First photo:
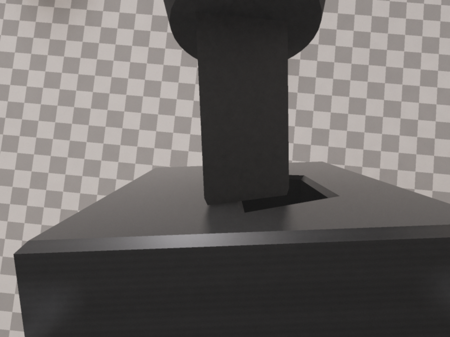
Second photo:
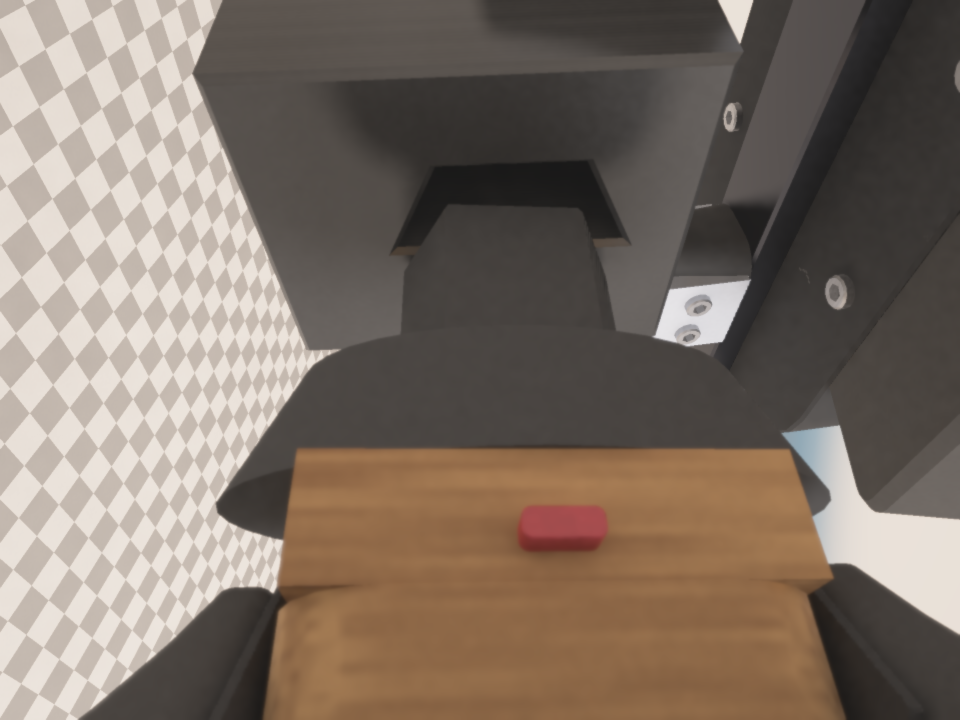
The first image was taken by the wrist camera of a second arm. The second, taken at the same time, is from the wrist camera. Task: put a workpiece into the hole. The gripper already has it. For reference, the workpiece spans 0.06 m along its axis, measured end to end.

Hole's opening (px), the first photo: x=276, y=185
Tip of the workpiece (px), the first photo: x=249, y=185
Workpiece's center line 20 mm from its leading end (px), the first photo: x=245, y=52
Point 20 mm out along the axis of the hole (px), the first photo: x=274, y=51
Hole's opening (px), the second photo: x=511, y=209
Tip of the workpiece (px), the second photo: x=509, y=237
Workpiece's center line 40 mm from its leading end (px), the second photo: x=535, y=568
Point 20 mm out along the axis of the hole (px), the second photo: x=522, y=348
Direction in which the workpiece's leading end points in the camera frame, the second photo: [-0.03, -0.81, 0.58]
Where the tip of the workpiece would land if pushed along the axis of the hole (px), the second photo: x=509, y=236
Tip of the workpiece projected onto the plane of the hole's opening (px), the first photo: x=249, y=186

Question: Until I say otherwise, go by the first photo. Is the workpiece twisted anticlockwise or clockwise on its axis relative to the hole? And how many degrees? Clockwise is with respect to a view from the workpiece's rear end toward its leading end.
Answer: Clockwise, 5 degrees

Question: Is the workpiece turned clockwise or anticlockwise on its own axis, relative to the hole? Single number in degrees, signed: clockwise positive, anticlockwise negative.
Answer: 5

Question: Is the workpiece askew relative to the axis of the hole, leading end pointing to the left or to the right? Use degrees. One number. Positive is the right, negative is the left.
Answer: 0

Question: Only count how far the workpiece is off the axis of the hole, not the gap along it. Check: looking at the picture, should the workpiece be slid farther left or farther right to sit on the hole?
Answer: Farther right

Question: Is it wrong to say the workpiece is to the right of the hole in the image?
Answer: Yes
